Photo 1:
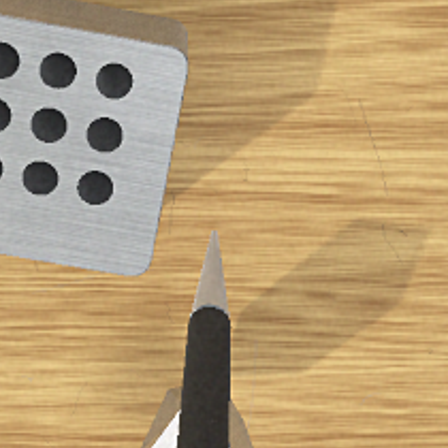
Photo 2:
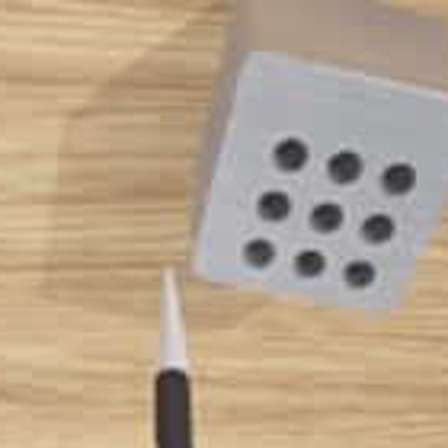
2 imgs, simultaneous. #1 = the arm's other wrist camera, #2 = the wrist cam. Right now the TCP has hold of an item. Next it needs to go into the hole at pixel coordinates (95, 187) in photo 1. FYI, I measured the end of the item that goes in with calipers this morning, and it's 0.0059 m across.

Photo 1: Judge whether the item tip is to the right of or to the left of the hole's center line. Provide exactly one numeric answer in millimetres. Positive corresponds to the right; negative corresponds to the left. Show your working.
Tip at (214,233), hole at (95,187)
Gap along the axis ≈ 34.7 mm
Pushed straight in, it lands at (208,172)
Its miss has a component of 112.1 px to the right
Scale that way ≈ 4.9 px/mm
Offset = 112.1 / 4.9 = 22.9 mm
=> 22.9
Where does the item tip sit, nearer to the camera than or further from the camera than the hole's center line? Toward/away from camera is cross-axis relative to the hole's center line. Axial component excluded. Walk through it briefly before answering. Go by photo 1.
Photo 1: tip at (214,233), hole at (95,187)
Photo 2: tip at (167,269), hole at (290,156)
Let g be the gap along the axis, d the offset away from photo 1's camera, and s the offset to the right in photo 1
s ≈ 22.8 mm
In photo 1 it looks 2.9 mm out along the axis: 0.32 g + 0.93 d - 0.15 s = 2.9
In photo 2 it looks 16.3 mm out along the axis: 0.49 g - 0.84 d - 0.22 s = 16.3
Solving: g = 34.7 mm, d = -5.1 mm
=> nearer
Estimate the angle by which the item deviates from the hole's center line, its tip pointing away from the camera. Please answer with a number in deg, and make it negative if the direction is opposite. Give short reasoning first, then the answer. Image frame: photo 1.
Tip at (214,233)
50 mm back along its center line: (205,391)
If it were straight, that would be at (227,373)
The difference has a component of 19.3 px further from the camera
At about 7.18 px/mm, that's 19.3 / 7.18 = 2.7 mm
Its rear end leans asin(2.7 / 50) = 3° that way, so its tip points nearer to the camera
=> -3
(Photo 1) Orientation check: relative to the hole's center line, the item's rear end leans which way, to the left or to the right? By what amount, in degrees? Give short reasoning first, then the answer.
Tip at (214,233)
50 mm back along its center line: (205,391)
If it were straight, that would be at (227,373)
The difference has a component of 19.5 px to the left
At about 7.87 px/mm, that's 19.5 / 7.87 = 2.5 mm
Its rear end leans asin(2.5 / 50) = 3° that way, so its tip points to the right
=> left, 3°
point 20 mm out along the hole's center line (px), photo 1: (87,221)
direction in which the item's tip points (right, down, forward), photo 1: [0.04, -0.29, 0.96]
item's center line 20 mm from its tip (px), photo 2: (170,335)
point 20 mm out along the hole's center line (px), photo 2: (293,213)
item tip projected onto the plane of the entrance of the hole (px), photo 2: (173,166)
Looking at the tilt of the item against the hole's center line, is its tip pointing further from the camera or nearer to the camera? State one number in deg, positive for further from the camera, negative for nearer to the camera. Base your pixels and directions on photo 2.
3
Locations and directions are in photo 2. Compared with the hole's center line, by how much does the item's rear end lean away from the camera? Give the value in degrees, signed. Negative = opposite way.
-3
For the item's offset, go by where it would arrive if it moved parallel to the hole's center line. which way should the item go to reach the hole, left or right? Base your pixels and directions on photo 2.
right
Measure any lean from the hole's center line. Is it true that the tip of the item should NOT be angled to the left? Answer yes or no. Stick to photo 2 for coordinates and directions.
yes
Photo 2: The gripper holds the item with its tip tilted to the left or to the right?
The tip is tilted to the left.
